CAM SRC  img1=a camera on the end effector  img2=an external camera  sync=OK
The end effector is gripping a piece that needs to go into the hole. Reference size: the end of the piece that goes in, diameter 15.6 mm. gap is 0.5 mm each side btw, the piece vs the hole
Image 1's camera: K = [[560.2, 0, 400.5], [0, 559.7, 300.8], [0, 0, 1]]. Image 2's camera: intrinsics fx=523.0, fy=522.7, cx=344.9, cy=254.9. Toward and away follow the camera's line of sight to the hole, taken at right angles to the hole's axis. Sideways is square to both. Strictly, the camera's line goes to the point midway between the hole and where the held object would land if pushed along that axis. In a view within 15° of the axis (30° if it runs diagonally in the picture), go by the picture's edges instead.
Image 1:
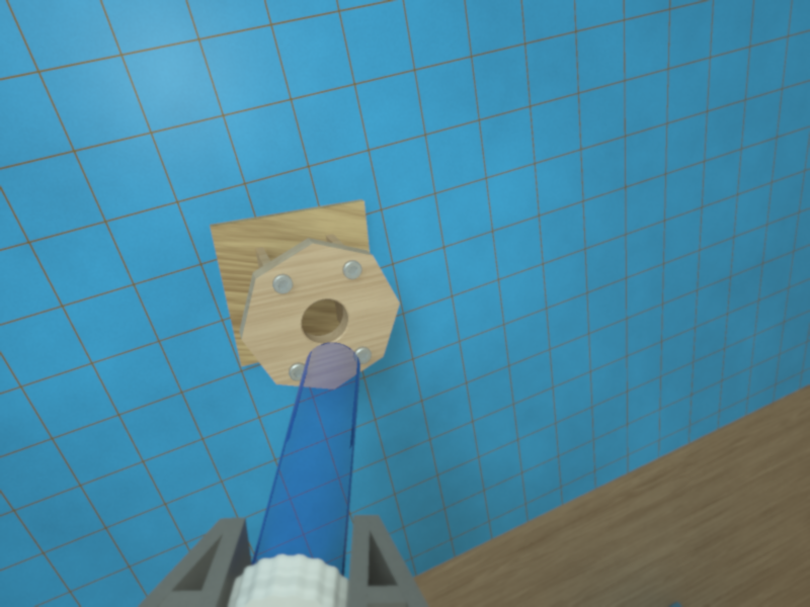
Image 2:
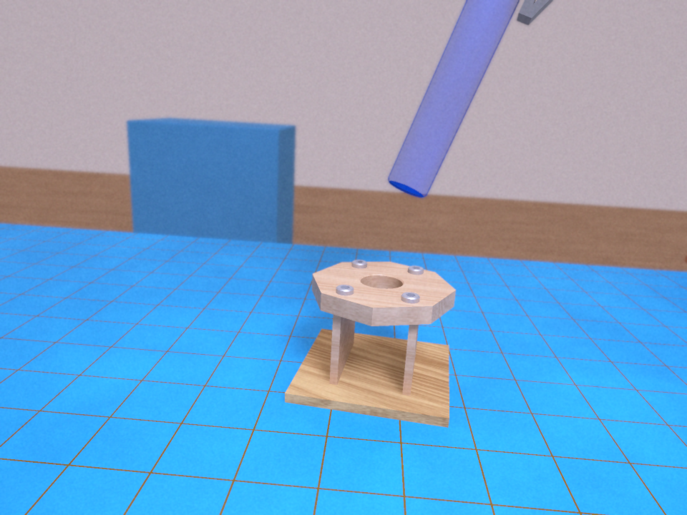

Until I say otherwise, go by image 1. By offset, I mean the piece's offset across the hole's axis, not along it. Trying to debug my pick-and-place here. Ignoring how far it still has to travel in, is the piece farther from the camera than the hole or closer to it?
Closer
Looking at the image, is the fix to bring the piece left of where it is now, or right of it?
The fix is to bring it right.
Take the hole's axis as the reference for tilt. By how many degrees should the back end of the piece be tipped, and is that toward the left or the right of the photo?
18°, toward the right.
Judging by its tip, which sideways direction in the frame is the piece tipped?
Right
